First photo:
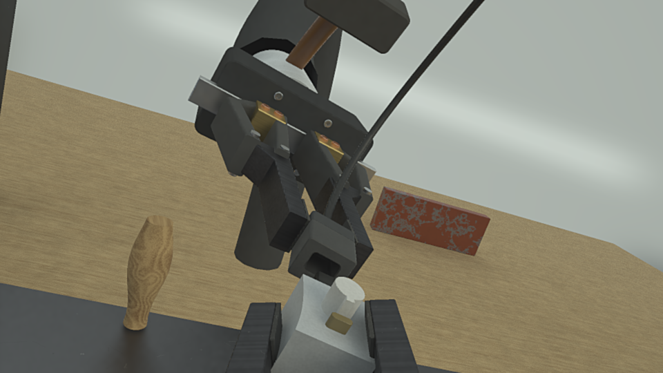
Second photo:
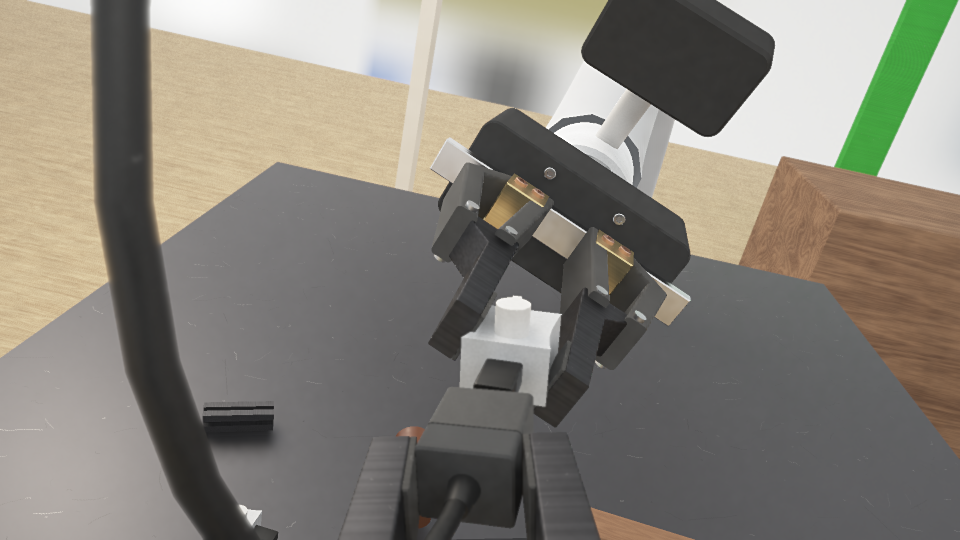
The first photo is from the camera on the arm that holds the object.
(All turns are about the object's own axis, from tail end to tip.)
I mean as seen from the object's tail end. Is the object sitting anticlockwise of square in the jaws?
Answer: no

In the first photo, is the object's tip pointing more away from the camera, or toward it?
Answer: away

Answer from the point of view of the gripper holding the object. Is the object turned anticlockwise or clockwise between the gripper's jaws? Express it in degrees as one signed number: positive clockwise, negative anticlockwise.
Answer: 29

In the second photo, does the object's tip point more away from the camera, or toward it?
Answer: toward
